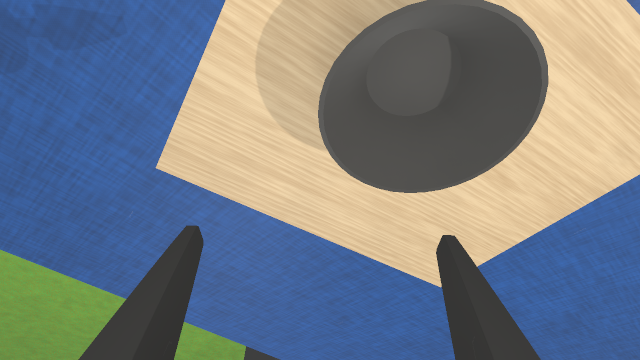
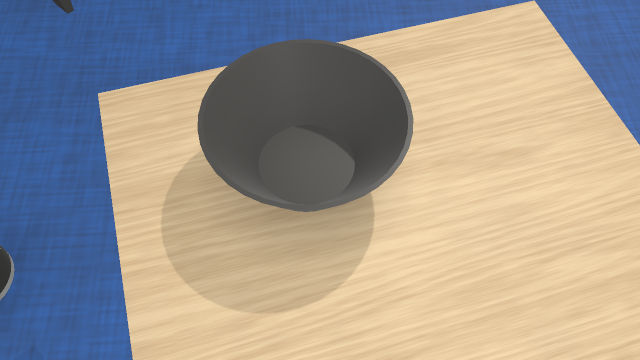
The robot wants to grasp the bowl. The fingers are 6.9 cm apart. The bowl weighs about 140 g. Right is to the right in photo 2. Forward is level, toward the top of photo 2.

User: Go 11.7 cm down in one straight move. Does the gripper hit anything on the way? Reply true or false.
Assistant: false
